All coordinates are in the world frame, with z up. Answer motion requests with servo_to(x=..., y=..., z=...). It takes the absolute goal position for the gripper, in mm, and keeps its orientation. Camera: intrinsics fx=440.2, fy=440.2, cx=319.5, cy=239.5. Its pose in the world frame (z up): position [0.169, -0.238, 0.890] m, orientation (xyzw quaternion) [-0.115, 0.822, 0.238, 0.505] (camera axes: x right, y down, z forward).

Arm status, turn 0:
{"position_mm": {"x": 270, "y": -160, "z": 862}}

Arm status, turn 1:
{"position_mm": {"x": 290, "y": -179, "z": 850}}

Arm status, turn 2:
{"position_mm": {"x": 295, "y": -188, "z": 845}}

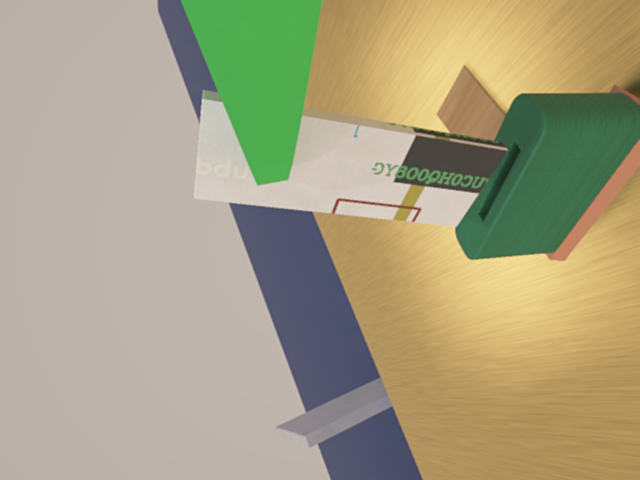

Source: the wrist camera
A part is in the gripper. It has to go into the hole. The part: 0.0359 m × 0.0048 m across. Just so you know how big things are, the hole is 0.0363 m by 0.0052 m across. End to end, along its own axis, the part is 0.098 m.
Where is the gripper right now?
{"x": 295, "y": -188, "z": 845}

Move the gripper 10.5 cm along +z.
servo_to(x=295, y=-188, z=950)

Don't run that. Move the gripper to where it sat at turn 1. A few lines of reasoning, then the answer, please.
Now at {"x": 295, "y": -188, "z": 845}
Move by {"x": -5, "y": 9, "z": 5}
x: 295 - 5 = 290
y: -188 + 9 = -179
z: 845 + 5 = 850
Final answer: servo_to(x=290, y=-179, z=850)

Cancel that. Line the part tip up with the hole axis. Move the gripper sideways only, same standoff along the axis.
servo_to(x=305, y=-184, z=843)
